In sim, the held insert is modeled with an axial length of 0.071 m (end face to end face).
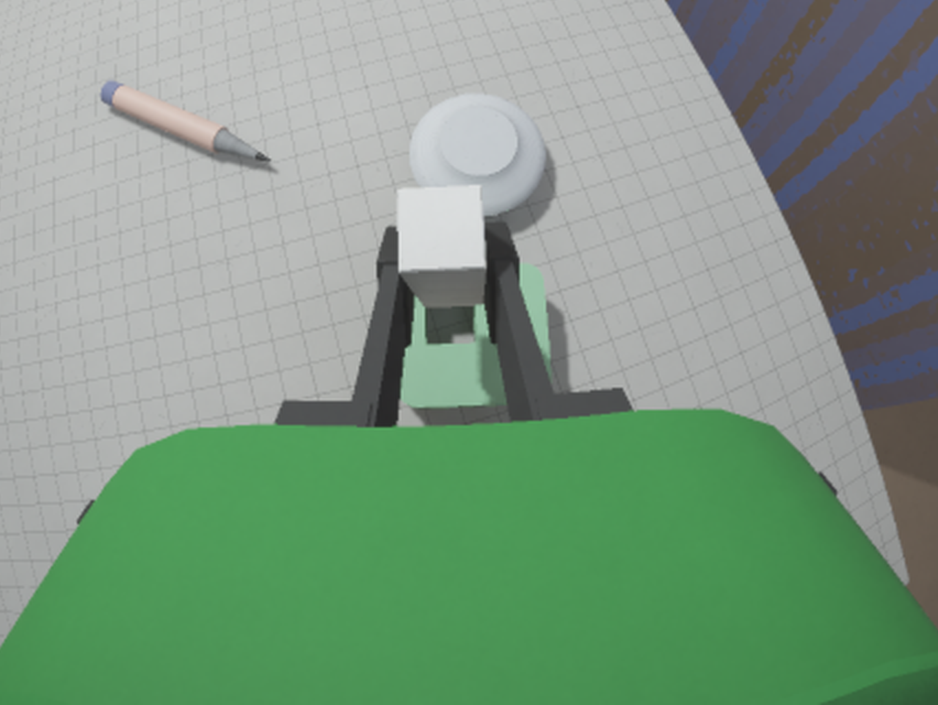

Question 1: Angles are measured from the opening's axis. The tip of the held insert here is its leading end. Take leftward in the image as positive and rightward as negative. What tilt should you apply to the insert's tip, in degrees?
2°
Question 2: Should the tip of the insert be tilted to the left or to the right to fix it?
The tip should be tilted to the left.
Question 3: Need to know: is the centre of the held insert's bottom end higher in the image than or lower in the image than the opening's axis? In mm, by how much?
Higher, 6.4 mm
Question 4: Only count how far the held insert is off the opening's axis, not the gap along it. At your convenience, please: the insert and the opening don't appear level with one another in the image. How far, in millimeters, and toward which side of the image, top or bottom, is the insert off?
Toward the top, 6.4 mm
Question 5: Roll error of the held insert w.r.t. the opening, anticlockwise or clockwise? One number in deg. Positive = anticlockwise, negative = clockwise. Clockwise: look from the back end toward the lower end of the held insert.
0
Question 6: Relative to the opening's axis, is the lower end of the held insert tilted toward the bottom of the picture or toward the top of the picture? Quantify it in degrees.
Up, 5 degrees
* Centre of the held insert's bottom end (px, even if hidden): (452, 278)
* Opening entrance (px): (450, 318)
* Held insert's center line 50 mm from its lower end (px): (445, 247)
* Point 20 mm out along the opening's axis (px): (450, 309)
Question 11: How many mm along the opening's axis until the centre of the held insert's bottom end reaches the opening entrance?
Can't tell exactly when looking along the axis: probably 23 to 49 mm. A side view would help.
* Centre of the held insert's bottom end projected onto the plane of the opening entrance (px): (452, 303)
